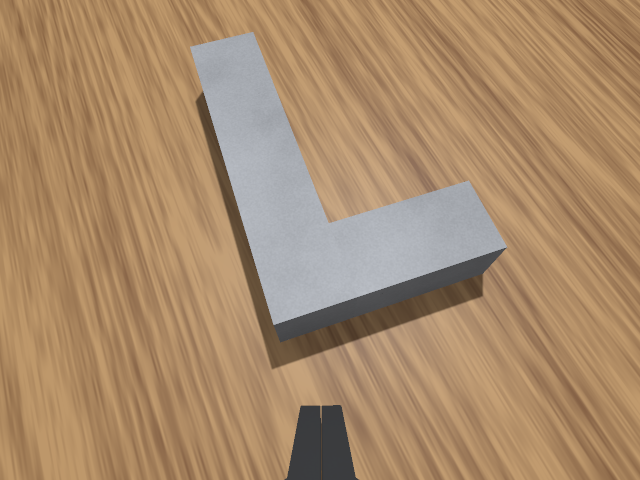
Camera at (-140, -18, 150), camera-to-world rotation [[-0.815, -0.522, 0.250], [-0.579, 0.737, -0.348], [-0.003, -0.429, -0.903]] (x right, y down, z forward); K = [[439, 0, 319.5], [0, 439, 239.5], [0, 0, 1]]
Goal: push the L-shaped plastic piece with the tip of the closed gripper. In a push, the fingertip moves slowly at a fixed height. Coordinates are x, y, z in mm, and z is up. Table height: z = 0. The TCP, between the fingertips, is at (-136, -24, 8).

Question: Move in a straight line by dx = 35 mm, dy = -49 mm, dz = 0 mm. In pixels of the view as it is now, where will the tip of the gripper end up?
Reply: (318, 240)

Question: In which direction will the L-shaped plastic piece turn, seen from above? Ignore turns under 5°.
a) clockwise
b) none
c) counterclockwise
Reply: b
